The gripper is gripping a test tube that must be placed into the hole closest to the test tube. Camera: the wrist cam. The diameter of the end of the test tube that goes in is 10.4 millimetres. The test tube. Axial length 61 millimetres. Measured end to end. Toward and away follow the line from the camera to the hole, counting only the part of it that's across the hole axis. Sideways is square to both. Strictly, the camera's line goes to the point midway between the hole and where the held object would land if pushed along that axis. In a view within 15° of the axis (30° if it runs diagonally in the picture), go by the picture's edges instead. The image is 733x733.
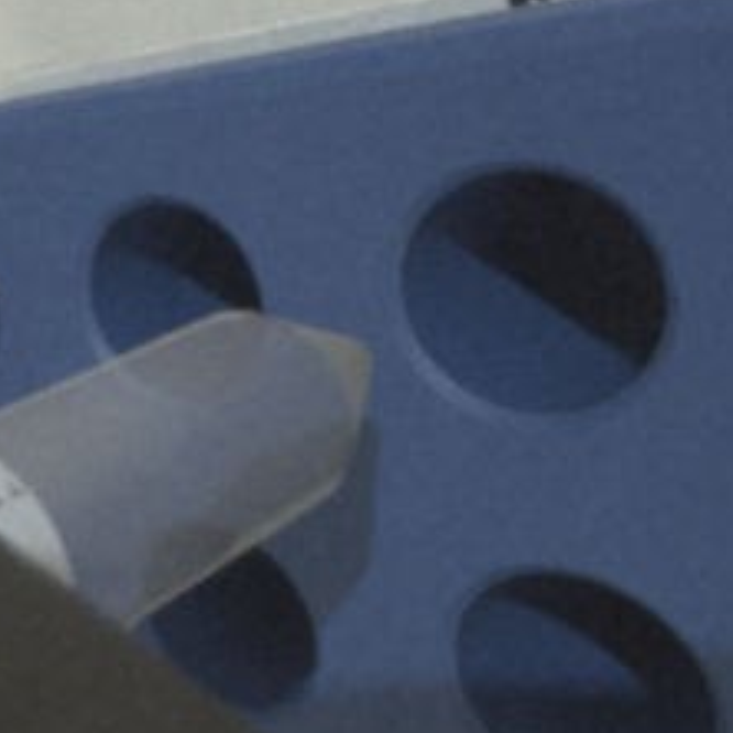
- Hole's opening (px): (518, 297)
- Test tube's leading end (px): (349, 360)
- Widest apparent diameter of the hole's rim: 272 px
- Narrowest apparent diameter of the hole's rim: 238 px
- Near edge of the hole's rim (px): (636, 234)
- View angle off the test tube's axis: 33°
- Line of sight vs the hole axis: 27°
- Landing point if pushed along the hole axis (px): (449, 307)
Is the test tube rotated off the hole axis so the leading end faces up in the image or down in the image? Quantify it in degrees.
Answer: 0°
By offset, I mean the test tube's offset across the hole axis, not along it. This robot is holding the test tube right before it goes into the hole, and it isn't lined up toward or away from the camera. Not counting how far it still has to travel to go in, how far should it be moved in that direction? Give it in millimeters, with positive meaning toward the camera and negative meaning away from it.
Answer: +4 mm
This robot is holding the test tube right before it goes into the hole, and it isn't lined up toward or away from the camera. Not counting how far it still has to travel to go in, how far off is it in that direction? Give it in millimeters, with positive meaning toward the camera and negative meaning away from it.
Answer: -4 mm
